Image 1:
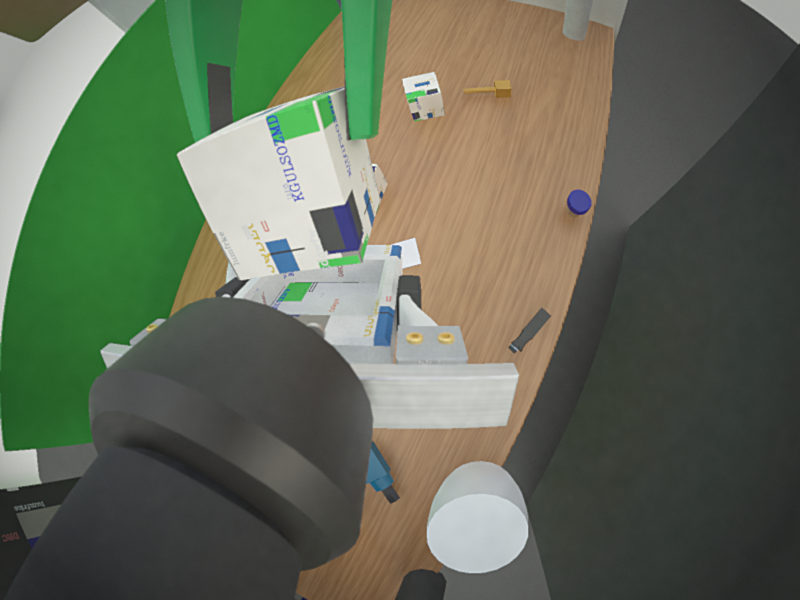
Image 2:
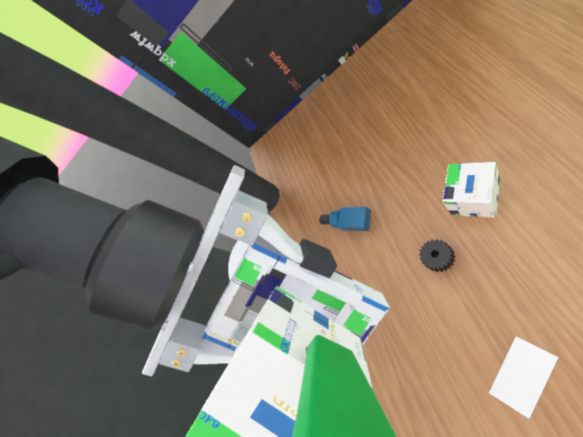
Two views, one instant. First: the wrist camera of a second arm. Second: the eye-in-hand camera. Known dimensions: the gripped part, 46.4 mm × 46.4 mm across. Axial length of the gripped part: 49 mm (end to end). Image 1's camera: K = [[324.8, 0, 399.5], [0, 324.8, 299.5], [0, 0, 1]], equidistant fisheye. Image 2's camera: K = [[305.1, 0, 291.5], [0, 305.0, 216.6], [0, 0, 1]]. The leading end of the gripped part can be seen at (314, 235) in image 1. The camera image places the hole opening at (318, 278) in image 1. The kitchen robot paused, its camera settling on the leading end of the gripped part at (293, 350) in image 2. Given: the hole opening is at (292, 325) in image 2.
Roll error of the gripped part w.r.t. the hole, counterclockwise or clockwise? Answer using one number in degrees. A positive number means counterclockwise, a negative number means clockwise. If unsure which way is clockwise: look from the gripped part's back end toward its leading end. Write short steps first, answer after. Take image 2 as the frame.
Across its leading end, its midline runs from (252, 324) to (334, 377)
Matched to the hole, that would run from (251, 326) to (335, 375)
So it's rolled about 2° clockwise
So: -2
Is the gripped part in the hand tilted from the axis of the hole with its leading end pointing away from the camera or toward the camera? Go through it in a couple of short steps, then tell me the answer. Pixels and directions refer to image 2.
If it were straight, the gripped part would be seen about 42° from end-on
It's seen about 28° from end-on
Its back end leans 42 - 28 = 14° toward the camera, so its leading end points away from the camera
So: Away
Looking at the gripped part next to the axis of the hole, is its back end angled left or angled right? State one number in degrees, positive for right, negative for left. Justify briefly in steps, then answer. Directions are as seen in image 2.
Leading end at (293, 350)
30 mm back along its center line: (284, 390)
If it were straight, that would be at (293, 406)
The difference has a component of 9.0 px left
At about 2.59 px/mm, that's 9.0 / 2.59 = 3.5 mm
Its back end leans asin(3.5 / 30) = 7° that way, so its leading end points right
So: -7
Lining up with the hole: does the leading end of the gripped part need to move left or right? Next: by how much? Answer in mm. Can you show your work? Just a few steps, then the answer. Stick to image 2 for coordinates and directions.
Leading end at (293, 350), hole at (292, 325)
Gap along the axis ≈ 18.1 mm
Pushed straight in, it lands at (293, 326)
Its miss has a component of 0.5 px right
Scale that way ≈ 1.86 px/mm
Offset = 0.5 / 1.86 = 0.3 mm
So: Left, 0.3 mm
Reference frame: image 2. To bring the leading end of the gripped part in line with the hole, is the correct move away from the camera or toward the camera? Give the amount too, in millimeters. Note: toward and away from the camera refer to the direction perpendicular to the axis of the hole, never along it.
Toward, 0.6 mm
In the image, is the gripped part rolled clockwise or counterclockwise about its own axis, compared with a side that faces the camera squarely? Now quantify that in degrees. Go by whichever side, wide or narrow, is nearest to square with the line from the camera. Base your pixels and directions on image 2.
Clockwise, 19 degrees
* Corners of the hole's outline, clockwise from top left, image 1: (283, 256), (385, 255), (371, 312), (236, 309)
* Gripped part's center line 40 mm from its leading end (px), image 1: (278, 136)
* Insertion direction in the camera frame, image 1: [0.01, 0.87, 0.49]
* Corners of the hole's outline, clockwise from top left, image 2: (272, 269), (356, 309), (310, 374), (231, 341)
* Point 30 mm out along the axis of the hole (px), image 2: (292, 369)
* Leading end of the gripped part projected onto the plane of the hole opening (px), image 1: (319, 278)
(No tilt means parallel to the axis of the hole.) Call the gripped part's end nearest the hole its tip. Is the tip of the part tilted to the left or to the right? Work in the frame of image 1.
The tip is tilted to the right.
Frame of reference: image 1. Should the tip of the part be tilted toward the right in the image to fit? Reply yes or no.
no
